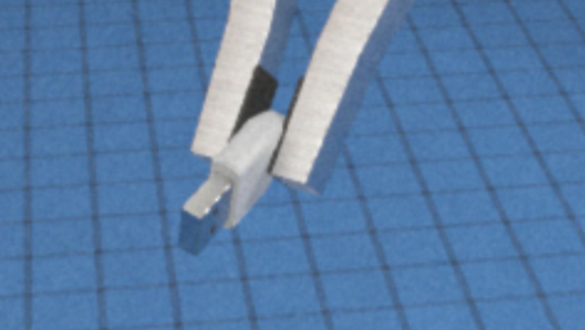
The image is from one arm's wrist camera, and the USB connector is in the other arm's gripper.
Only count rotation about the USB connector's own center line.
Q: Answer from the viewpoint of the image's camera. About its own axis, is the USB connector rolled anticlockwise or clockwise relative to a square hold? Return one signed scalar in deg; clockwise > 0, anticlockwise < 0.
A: 16
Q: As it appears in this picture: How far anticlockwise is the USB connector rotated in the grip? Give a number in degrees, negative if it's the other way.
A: -16
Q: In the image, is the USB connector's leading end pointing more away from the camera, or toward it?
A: Toward
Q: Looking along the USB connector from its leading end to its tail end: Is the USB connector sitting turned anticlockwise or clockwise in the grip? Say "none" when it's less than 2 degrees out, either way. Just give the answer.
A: Clockwise
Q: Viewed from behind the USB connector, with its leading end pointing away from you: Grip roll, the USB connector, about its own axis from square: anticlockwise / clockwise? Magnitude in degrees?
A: Anticlockwise, 16 degrees
